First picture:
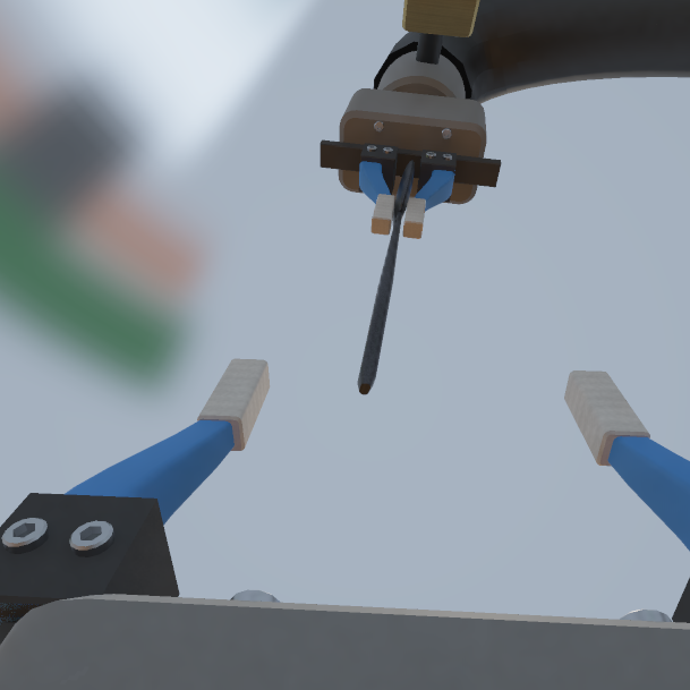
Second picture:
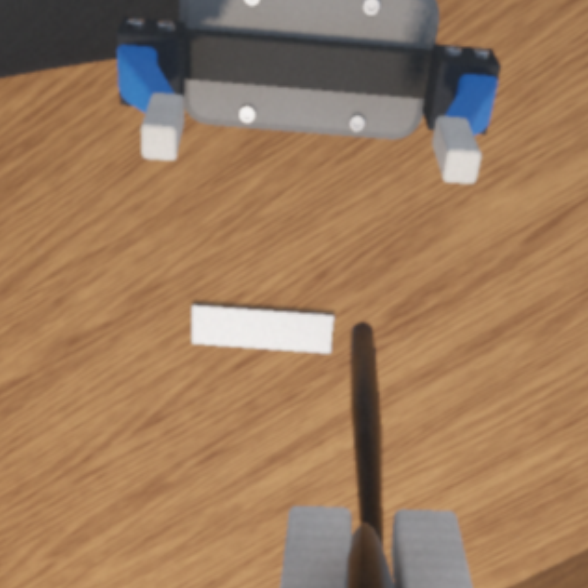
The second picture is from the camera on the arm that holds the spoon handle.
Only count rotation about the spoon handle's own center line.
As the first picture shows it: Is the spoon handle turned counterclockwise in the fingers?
no
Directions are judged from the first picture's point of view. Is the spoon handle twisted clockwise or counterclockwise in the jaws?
clockwise
